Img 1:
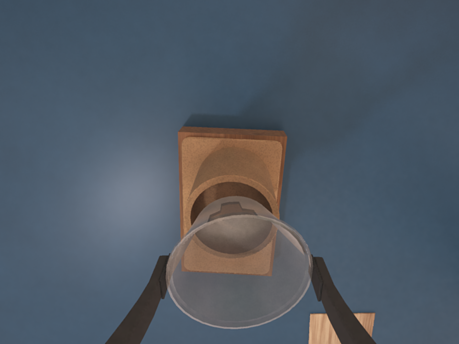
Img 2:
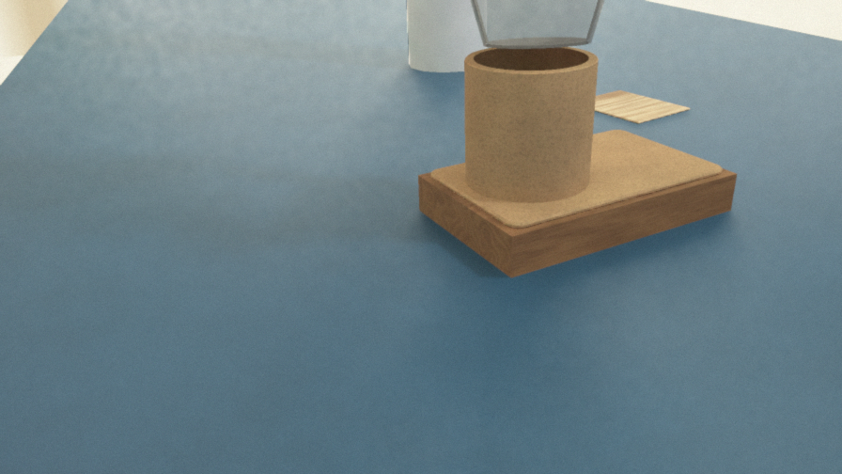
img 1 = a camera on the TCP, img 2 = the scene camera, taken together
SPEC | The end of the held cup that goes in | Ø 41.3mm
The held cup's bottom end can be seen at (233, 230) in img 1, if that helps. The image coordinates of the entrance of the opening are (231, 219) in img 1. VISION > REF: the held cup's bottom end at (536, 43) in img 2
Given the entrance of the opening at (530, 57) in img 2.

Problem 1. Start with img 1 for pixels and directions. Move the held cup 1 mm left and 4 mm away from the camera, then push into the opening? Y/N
No. That move goes the wrong way. Tilt the held cup's tail end 6.0 degrees left and 2.7 degrees towards the camera, pivoting on its leading end. Move the held cup 1 mm left and 4 mm towards the camera. Then push it straight in.
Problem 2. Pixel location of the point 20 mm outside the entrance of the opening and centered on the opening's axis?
(230, 241)
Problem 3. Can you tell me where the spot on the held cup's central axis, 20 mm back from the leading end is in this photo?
(237, 256)
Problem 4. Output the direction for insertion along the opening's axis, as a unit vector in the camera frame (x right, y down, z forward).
[0.04, -0.36, 0.93]
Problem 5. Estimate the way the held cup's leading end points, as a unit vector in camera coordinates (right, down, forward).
[-0.07, -0.40, 0.91]
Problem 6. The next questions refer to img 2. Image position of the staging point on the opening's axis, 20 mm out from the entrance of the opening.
(532, 3)
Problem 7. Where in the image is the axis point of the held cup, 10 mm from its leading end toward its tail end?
(537, 16)
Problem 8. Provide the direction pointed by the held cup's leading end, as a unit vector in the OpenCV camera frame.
[0.04, 0.94, 0.33]
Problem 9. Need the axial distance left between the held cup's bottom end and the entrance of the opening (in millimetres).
5
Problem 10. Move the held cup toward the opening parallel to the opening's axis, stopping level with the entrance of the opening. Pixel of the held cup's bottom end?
(536, 55)
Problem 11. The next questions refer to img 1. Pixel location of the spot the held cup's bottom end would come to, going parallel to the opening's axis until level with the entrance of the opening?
(233, 225)
